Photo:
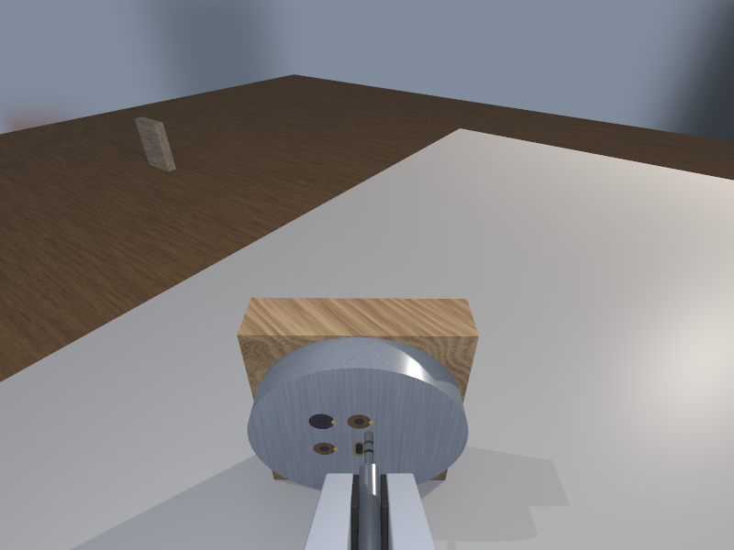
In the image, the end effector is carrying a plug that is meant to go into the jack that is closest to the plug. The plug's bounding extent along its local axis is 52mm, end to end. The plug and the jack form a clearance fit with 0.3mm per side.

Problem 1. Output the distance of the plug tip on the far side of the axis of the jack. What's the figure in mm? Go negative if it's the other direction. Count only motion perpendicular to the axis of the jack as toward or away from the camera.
0.6
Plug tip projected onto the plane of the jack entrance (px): (368, 422)
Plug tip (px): (368, 432)
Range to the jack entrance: 17.0 cm
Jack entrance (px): (359, 421)
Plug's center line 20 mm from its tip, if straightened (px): (368, 485)
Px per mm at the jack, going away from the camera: 1.5
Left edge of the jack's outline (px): (354, 421)
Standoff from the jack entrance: 4.4 mm
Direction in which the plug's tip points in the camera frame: [-0.01, -0.58, 0.82]
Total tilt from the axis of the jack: 1°
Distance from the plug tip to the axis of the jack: 3.9 mm
